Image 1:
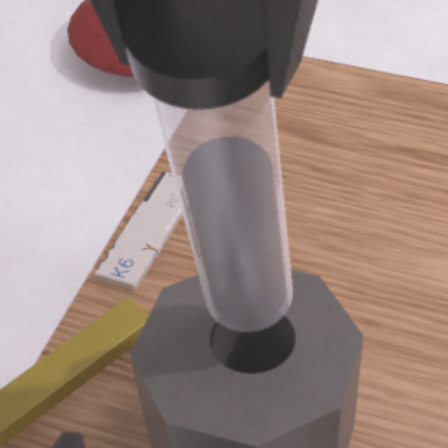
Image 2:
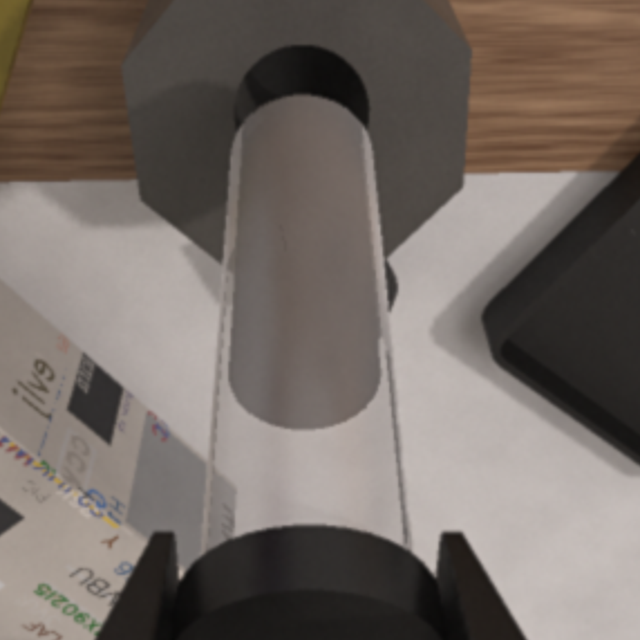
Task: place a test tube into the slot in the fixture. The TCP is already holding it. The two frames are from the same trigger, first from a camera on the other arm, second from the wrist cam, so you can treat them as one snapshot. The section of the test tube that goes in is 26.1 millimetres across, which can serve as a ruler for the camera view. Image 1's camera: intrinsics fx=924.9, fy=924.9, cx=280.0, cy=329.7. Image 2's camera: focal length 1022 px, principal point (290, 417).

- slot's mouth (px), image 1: (252, 338)
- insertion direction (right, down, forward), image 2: [0.00, -0.59, 0.80]
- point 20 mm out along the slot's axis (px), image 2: (302, 152)

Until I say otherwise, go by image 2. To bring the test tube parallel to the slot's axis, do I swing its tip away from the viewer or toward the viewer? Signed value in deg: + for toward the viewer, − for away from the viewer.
-9
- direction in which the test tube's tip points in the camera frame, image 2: [0.00, -0.72, 0.70]
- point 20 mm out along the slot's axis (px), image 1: (250, 298)
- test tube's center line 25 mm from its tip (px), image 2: (302, 238)
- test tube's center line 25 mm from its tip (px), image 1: (241, 248)
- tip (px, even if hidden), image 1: (249, 295)
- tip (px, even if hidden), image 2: (301, 157)
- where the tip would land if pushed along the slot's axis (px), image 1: (251, 339)

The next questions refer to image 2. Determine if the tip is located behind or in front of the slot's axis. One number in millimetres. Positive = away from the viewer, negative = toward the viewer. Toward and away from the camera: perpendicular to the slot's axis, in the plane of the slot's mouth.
0.4
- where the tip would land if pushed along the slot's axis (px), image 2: (300, 115)
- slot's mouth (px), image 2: (301, 113)
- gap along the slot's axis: 21.7 mm
